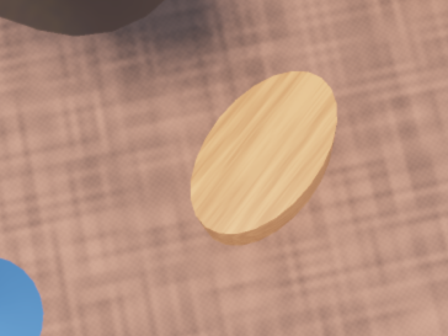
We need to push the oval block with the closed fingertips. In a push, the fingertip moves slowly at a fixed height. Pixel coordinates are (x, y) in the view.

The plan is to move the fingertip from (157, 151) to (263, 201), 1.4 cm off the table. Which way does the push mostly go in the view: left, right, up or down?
right

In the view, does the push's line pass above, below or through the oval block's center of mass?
Below it

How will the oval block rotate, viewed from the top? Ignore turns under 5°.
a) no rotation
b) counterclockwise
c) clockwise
b
